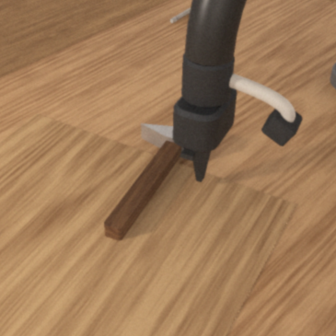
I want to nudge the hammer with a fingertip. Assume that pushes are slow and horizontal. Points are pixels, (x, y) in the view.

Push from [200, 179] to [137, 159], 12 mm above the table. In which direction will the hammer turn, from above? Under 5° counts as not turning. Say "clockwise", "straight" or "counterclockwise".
clockwise
